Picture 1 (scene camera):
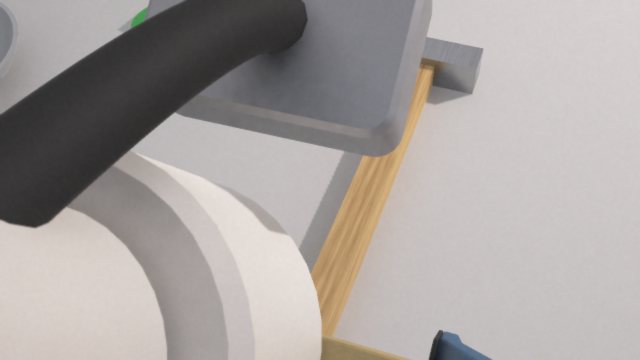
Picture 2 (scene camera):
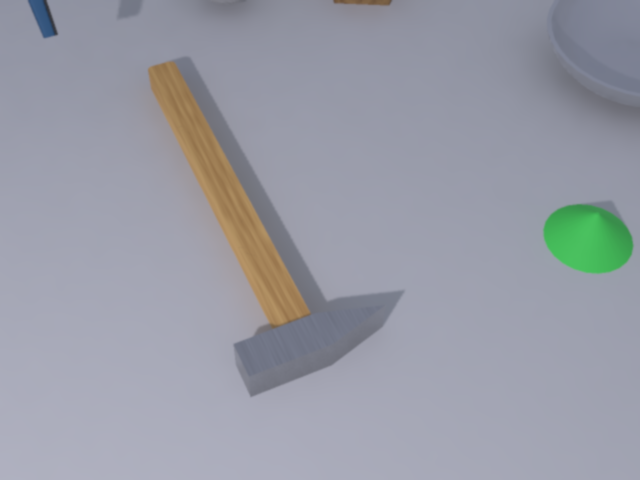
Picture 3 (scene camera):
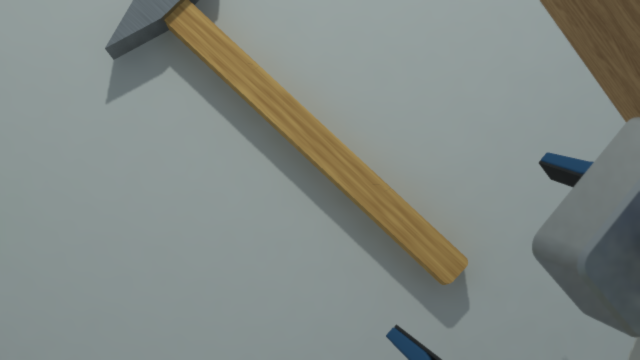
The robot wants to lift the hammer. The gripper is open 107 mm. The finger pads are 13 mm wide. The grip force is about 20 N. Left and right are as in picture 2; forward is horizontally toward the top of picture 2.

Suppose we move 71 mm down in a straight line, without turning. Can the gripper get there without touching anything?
No
